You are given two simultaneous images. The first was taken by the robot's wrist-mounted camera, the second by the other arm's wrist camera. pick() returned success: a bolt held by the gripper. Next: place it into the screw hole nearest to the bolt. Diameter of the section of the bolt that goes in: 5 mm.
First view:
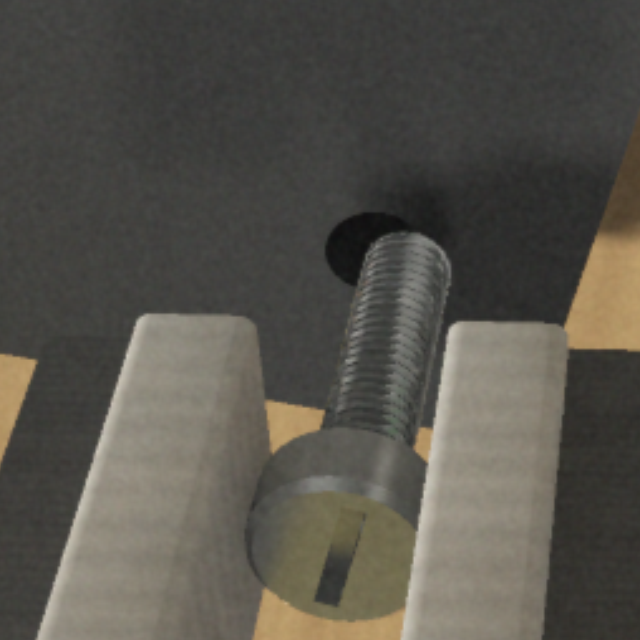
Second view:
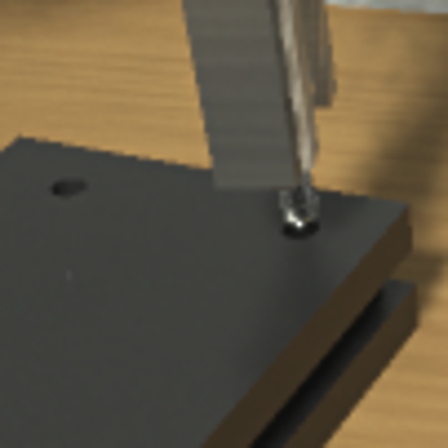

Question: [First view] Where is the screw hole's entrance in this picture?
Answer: (374, 251)

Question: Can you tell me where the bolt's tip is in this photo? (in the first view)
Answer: (408, 265)

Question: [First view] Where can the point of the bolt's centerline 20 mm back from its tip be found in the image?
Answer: (353, 501)

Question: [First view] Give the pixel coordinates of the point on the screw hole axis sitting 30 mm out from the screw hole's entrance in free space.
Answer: (364, 634)

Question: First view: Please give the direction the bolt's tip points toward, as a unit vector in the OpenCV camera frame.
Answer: [0.03, -0.60, 0.80]

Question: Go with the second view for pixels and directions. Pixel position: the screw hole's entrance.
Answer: (300, 229)

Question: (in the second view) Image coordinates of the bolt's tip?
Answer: (301, 214)

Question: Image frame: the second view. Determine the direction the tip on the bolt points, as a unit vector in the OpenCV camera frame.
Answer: [0.06, 0.73, 0.68]

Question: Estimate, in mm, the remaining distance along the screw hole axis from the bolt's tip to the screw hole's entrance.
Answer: 1.4 mm

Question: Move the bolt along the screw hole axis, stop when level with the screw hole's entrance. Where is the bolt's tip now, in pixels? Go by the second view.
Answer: (302, 222)

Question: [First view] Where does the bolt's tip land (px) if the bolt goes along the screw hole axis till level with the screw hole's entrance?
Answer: (408, 250)

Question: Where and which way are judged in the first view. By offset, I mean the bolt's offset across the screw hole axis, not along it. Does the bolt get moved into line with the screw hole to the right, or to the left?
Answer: left

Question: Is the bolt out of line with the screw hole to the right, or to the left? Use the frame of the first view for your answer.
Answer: right

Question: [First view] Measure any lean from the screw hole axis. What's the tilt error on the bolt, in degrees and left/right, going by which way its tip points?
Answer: 7° right

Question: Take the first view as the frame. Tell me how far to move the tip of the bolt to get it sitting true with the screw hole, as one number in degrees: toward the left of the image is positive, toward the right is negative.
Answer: 7°

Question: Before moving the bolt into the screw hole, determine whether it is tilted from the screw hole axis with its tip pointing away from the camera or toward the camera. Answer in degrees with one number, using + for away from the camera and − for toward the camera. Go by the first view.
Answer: +1

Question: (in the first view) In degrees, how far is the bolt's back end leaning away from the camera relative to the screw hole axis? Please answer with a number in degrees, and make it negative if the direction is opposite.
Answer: -1
